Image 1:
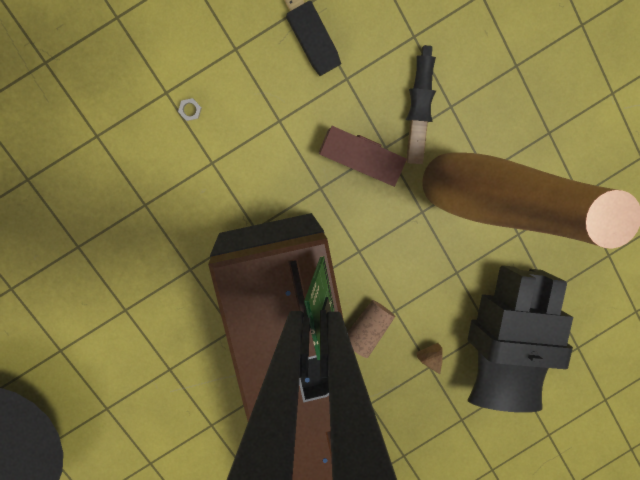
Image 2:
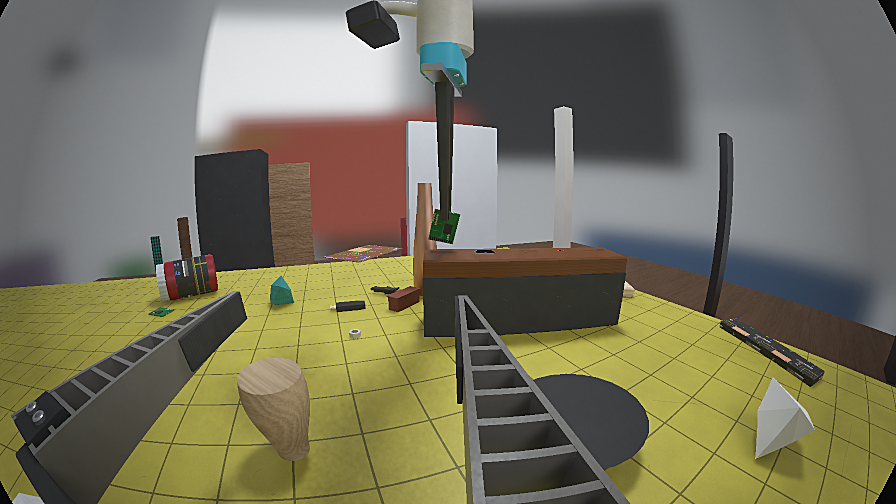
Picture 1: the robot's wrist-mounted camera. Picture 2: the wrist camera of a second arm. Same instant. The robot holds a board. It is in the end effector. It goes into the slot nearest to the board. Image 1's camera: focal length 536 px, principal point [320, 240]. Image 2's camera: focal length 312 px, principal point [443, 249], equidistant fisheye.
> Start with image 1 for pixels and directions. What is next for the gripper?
Swing the board's back end 20 degrees to the right and 10 degrees toward the viewer, pivoting on its leading end. Shift the board 0.011 m to the left and 0.001 m away from the viewer. Then push it straight in.

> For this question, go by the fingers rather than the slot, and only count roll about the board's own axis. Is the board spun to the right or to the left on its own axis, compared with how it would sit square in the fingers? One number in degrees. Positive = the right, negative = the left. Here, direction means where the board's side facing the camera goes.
-11
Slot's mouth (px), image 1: [299, 290]
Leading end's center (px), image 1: [327, 283]
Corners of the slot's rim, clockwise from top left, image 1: [290, 261], [296, 260], [308, 318], [302, 319]
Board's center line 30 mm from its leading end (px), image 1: [314, 328]
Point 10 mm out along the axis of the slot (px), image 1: [301, 297]
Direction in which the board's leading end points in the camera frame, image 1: [0.17, -0.44, 0.88]
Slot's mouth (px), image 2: [443, 252]
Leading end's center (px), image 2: [440, 241]
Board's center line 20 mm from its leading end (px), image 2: [444, 222]
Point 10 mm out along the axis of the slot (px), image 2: [443, 241]
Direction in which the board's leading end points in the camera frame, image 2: [-0.21, 0.85, 0.48]
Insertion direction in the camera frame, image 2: [0.00, 0.98, 0.19]
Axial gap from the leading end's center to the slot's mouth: 0.008 m
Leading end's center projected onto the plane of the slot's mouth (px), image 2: [440, 249]
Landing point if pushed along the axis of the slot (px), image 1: [325, 278]
